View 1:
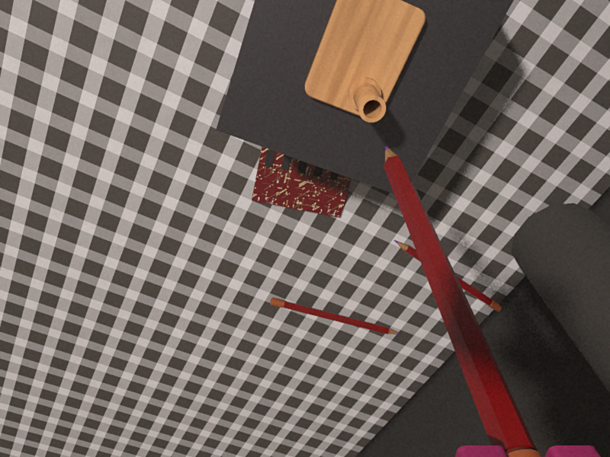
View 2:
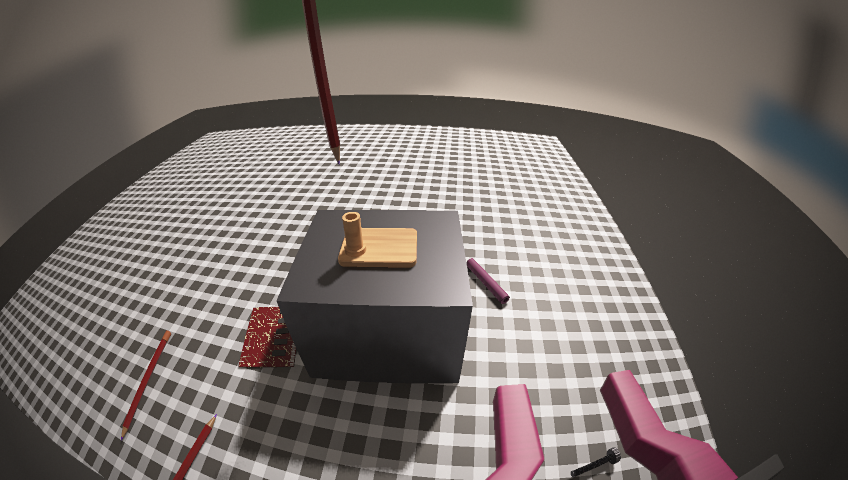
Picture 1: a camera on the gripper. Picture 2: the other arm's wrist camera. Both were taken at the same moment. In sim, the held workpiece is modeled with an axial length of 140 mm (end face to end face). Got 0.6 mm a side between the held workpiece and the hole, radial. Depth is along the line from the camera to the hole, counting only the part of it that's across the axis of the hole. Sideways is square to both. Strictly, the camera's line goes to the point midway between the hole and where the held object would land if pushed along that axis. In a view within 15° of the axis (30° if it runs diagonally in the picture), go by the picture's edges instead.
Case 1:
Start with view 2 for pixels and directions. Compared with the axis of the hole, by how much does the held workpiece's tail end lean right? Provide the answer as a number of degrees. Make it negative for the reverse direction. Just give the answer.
-5
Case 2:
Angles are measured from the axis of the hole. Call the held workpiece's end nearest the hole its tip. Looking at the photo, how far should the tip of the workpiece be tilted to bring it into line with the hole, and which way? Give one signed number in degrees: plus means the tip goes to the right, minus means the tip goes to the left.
-5°
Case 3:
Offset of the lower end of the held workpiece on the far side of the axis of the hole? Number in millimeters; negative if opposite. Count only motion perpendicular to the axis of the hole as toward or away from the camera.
0
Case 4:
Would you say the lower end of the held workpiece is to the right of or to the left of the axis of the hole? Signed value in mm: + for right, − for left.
-4
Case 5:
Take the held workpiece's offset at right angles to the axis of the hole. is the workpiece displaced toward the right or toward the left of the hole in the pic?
toward the left
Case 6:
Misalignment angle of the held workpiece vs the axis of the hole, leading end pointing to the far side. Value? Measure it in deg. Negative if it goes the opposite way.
2
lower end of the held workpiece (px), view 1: (386,147)
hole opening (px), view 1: (372,109)
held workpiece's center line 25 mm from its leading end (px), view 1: (399,178)
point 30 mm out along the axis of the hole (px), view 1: (382,129)
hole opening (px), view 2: (351,216)
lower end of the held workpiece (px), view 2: (339,165)
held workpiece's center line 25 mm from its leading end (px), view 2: (331,130)
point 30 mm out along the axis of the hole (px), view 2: (346,178)
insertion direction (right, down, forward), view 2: [-0.01, 0.81, 0.59]
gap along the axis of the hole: 41 mm
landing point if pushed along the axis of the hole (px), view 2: (345,217)
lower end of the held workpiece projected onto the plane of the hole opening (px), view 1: (371,117)
